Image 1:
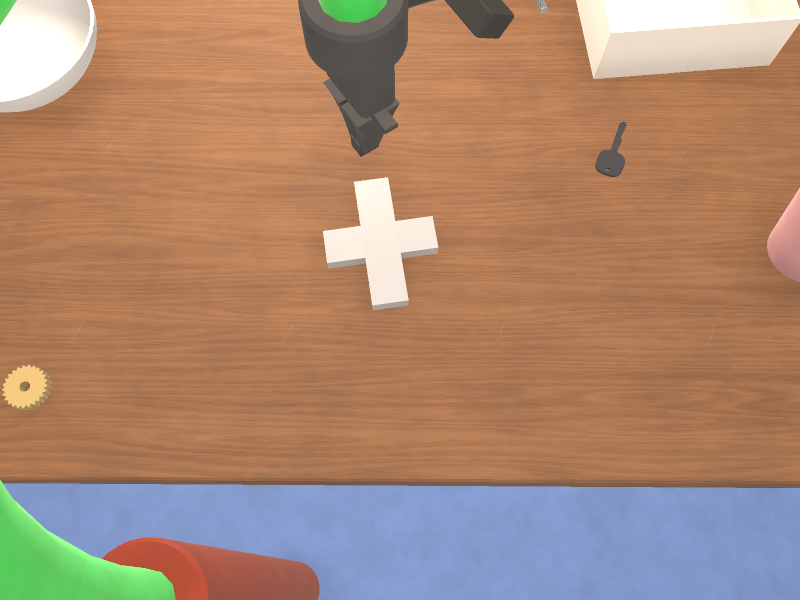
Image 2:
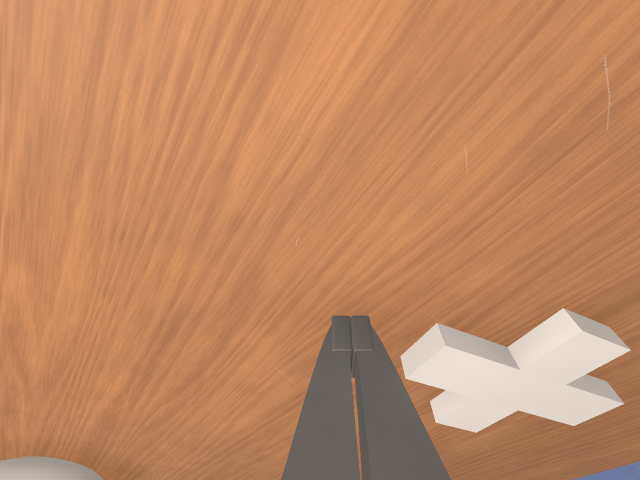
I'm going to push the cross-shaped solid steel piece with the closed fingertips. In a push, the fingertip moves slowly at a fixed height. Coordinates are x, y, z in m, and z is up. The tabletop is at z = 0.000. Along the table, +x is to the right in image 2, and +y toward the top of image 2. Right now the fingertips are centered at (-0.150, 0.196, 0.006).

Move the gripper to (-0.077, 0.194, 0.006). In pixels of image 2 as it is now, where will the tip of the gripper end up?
(515, 335)

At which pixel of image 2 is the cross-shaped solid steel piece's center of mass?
(513, 380)

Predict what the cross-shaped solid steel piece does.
It slides, and turns clockwise by about 25° (seen from above).
